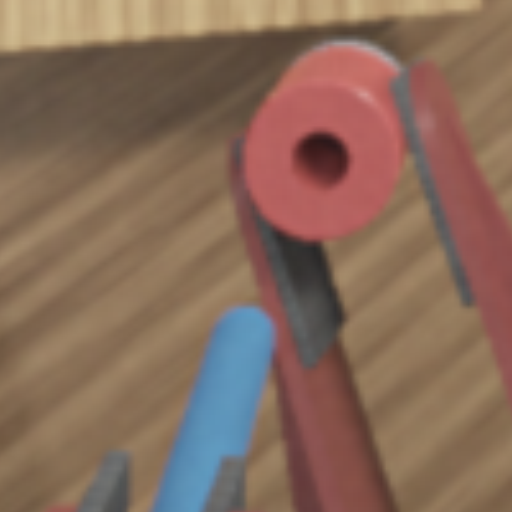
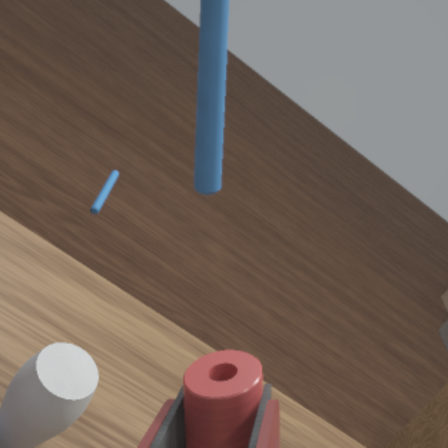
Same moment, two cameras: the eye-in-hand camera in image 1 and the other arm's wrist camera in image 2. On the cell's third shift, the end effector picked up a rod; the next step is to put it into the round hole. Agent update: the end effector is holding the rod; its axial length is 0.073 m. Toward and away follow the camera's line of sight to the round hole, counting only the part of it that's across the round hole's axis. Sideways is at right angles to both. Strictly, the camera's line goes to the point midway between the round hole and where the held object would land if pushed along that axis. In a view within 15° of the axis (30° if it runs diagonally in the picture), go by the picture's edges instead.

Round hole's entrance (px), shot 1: [320, 160]
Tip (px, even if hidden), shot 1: [244, 335]
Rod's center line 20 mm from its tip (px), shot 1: [221, 410]
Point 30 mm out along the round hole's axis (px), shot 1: [281, 234]
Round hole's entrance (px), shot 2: [223, 372]
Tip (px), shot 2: [207, 192]
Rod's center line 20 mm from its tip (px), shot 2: [210, 113]
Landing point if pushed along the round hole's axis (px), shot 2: [214, 380]
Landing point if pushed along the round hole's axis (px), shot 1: [318, 190]
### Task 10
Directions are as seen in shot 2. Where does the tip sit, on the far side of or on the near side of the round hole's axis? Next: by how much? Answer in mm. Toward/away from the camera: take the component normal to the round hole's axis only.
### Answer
Near side, 3.0 mm
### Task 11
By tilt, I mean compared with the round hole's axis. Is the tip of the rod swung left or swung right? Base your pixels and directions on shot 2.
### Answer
It's swung left.
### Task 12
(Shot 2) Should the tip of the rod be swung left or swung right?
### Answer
It should be swung right.
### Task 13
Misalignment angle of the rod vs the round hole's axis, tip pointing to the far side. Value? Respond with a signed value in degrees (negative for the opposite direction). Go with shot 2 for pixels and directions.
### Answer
2
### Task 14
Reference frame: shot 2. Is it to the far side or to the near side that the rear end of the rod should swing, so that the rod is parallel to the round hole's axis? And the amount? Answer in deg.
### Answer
Far side, 2°
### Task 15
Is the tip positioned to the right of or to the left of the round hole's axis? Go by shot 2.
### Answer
Left
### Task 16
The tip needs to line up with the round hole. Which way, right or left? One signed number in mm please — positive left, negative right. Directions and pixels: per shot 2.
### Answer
-2.3
